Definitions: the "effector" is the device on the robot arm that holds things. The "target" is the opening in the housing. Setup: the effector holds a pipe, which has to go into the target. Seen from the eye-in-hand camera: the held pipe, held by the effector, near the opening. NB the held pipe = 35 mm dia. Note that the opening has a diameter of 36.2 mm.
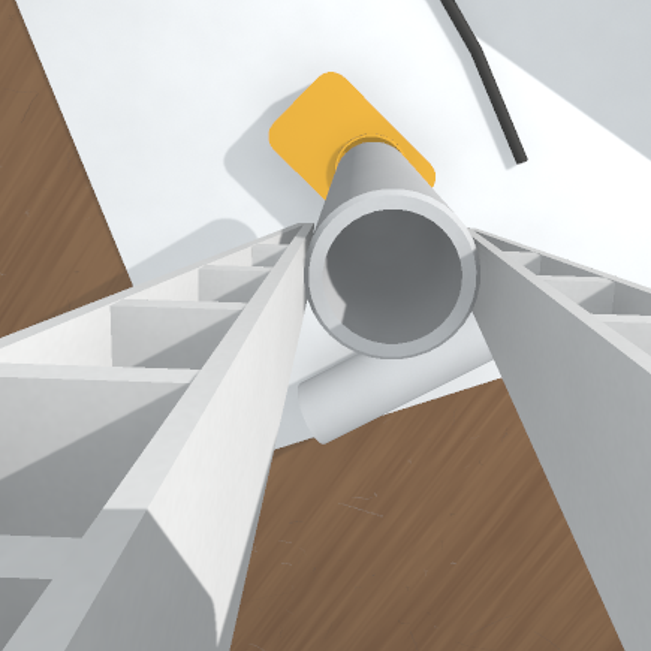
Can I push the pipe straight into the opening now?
Yes. It's lined up and straight, so slide it straight in.
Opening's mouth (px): [371, 171]
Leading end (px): [373, 180]
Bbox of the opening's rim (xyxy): [336, 136, 405, 205]
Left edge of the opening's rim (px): [336, 171]
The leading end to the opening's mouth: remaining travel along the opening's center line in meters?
Unclear when looking along the axis: probably 0.026 to 0.055 m. A side view would settle it.
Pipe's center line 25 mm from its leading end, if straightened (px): [374, 188]
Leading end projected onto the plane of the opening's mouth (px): [371, 170]
